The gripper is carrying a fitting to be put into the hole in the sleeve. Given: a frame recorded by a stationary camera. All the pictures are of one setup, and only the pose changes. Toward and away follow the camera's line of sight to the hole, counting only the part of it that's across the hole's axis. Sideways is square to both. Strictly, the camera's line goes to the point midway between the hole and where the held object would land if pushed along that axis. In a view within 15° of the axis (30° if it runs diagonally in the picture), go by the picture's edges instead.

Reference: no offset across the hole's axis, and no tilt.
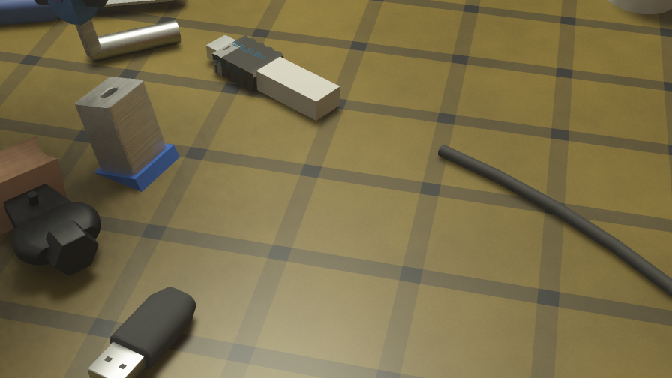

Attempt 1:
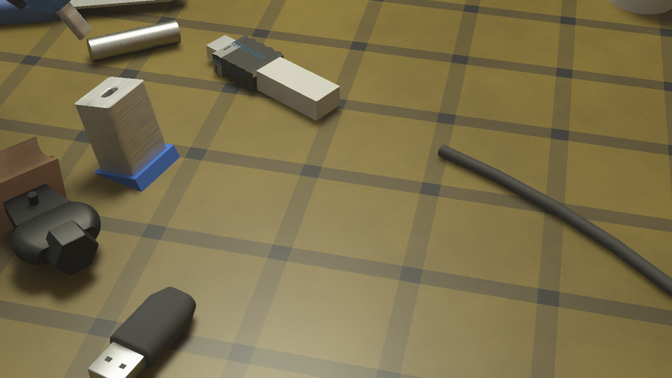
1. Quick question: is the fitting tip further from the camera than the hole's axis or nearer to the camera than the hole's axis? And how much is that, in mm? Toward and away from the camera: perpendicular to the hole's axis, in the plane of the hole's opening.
Nearer, 1.7 mm
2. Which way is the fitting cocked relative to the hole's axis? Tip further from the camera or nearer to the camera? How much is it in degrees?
Nearer, 14°
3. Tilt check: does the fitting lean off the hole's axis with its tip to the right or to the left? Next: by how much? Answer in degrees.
Right, 20°
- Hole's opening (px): (109, 91)
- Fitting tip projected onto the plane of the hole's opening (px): (108, 94)
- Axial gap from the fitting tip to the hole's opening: 23.6 mm

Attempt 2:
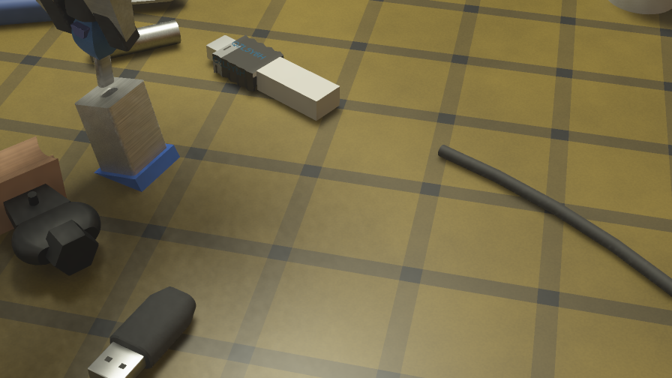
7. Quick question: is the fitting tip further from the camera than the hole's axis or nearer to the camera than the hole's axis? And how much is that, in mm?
Further, 0.2 mm
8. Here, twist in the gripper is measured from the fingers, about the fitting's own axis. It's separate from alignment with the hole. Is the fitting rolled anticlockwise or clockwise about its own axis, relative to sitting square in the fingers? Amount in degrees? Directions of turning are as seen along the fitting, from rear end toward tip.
Clockwise, 10°
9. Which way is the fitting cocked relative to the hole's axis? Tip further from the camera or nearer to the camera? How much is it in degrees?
Further, 10°
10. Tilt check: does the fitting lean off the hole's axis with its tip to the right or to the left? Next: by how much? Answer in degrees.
Left, 9°
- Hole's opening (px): (109, 91)
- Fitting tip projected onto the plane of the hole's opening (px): (109, 91)
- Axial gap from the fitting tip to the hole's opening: 3.4 mm

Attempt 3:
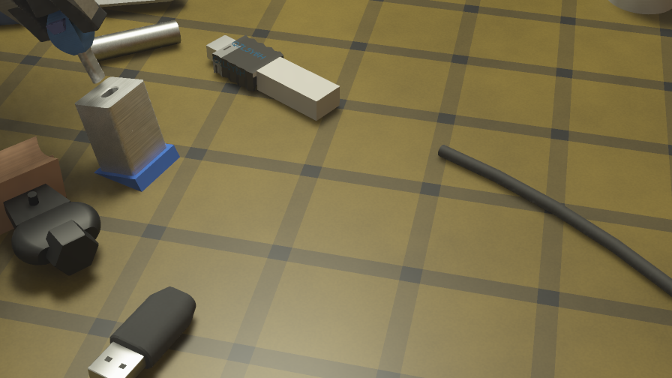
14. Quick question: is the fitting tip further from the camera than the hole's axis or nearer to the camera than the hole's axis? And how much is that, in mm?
Further, 6.8 mm
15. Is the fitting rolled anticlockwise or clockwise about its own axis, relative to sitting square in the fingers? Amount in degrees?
Anticlockwise, 18°
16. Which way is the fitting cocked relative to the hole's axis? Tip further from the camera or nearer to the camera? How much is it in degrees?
Nearer, 8°
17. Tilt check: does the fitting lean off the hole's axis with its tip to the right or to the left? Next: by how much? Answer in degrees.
Right, 8°
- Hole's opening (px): (109, 91)
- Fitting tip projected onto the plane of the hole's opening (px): (102, 86)
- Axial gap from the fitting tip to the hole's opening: 2.8 mm

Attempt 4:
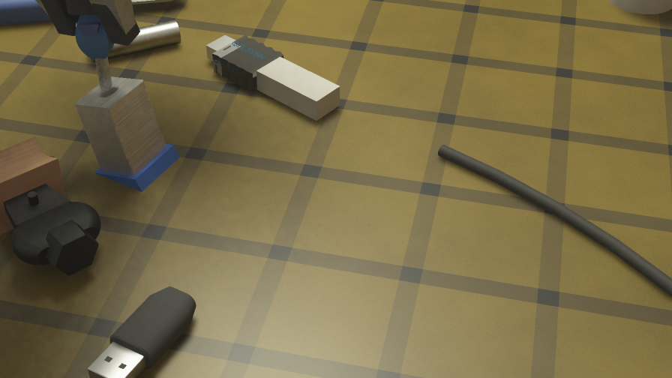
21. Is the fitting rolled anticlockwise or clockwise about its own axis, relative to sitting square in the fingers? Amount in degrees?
Anticlockwise, 28°
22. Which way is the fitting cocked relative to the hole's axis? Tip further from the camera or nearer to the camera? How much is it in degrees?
Nearer, 1°
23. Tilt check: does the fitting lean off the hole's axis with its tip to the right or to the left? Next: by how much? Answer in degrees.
Left, 10°
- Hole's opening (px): (109, 91)
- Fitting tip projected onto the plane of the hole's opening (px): (108, 92)
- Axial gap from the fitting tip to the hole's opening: 1.9 mm

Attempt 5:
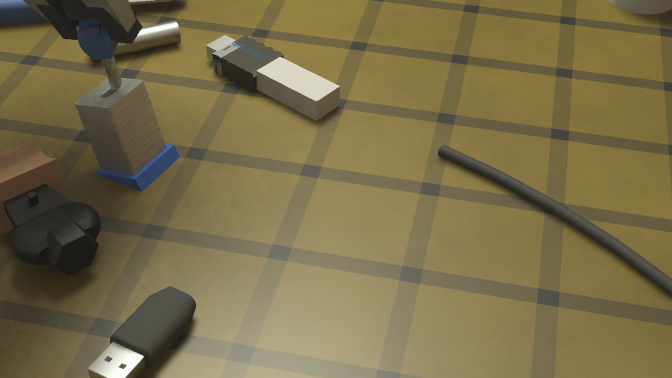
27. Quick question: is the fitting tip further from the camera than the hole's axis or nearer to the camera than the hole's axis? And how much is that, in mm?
Nearer, 3.6 mm
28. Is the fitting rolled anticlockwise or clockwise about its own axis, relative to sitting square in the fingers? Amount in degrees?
Anticlockwise, 28°
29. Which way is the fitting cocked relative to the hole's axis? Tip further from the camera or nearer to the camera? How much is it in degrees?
Further, 2°
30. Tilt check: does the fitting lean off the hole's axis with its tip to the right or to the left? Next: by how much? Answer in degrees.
Left, 1°
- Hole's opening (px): (109, 91)
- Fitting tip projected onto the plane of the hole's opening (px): (119, 92)
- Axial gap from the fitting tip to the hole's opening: 2.9 mm

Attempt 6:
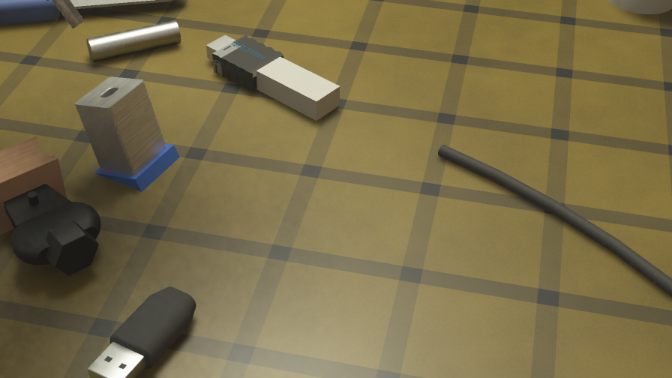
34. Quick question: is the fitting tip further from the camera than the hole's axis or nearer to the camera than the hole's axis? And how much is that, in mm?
Further, 1.9 mm
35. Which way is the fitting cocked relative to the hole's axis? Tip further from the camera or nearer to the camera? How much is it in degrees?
Nearer, 20°
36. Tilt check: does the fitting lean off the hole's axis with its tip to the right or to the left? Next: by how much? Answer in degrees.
Right, 16°
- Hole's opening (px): (109, 91)
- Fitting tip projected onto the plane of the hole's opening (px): (103, 91)
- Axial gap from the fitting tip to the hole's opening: 26.6 mm

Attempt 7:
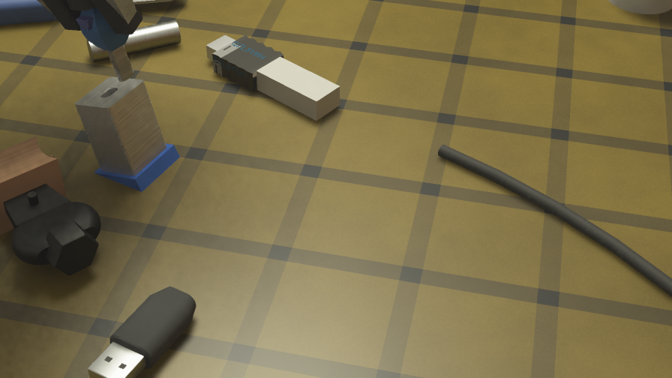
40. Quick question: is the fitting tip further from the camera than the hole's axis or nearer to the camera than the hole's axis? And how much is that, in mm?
Nearer, 3.8 mm
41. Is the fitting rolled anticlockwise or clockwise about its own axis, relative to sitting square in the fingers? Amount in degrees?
Clockwise, 12°
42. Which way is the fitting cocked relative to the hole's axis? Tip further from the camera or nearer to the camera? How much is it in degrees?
Nearer, 3°
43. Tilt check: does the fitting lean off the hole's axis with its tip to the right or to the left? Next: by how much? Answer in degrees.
Right, 2°
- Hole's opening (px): (109, 91)
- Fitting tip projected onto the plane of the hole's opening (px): (131, 89)
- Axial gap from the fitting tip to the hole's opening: 4.7 mm
